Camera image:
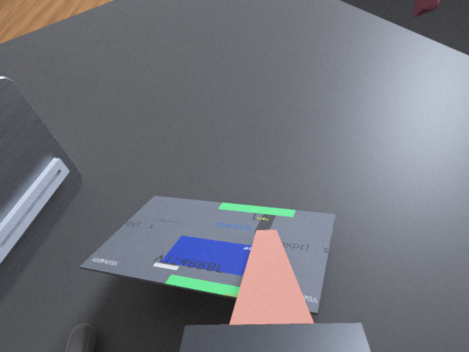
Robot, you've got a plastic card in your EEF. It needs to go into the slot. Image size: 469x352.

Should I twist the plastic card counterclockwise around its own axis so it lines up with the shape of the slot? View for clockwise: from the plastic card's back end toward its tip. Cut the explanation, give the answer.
Yes
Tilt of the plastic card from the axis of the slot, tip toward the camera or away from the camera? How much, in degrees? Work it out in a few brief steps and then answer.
Tip at (122, 226)
50 mm back along its center line: (231, 242)
If it were straight, that would be at (231, 241)
The difference has a component of 0.2 px toward the camera
At about 0.83 px/mm, that's 0.2 / 0.83 = 0.2 mm
Its back end leans asin(0.2 / 50) = 0° that way
Final answer: 0°
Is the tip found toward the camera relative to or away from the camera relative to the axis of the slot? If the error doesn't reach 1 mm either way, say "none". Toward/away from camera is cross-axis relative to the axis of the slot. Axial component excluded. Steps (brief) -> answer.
Tip at (122, 226), slot at (27, 212)
Gap along the axis ≈ 51.3 mm
Pushed straight in, it lands at (31, 214)
Its miss has a component of 4.9 px away from the camera
Scale that way ≈ 1.77 px/mm
Offset = 4.9 / 1.77 = 2.8 mm
Final answer: Away
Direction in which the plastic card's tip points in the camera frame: [-0.94, -0.07, 0.34]
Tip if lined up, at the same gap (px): (118, 224)
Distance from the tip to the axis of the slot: 2.9 mm
